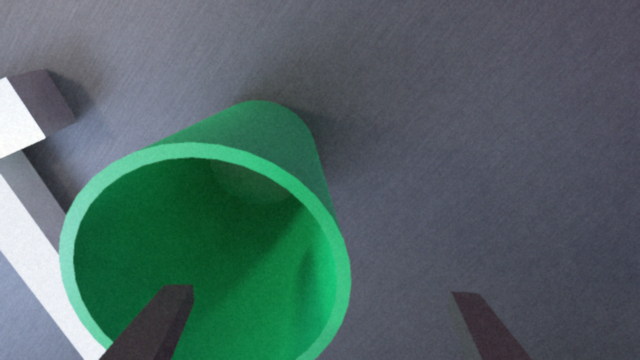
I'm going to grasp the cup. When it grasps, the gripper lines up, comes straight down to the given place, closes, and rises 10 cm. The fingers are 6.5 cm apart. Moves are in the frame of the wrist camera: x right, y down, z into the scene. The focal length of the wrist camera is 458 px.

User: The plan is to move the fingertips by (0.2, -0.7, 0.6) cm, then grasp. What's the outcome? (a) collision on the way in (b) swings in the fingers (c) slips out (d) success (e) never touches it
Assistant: d

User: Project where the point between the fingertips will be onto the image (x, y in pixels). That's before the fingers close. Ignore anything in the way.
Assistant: (329, 263)

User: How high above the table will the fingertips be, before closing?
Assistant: 9.2 cm

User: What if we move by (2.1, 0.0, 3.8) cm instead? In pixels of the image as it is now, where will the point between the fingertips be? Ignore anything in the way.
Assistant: (383, 267)

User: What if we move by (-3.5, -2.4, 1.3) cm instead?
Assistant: (196, 198)

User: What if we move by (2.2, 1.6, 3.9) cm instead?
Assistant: (386, 314)
